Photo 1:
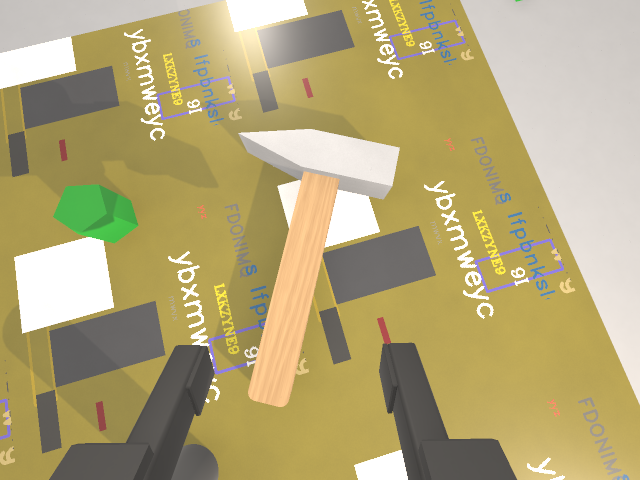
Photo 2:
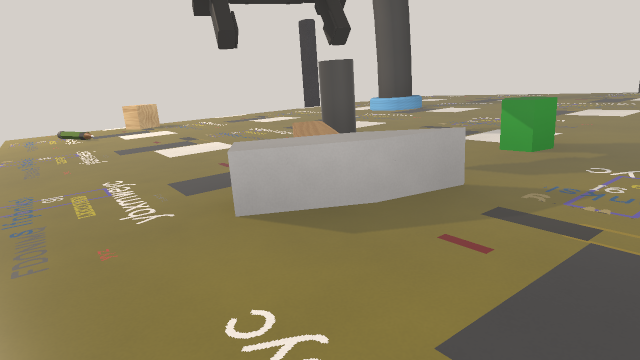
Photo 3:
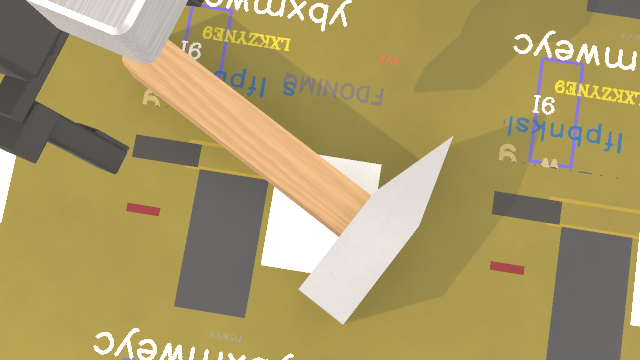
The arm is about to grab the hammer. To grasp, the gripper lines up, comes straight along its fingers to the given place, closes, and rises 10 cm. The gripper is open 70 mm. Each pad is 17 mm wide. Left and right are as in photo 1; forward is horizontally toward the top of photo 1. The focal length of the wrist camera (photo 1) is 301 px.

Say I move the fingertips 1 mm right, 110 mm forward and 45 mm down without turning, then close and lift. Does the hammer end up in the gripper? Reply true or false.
false
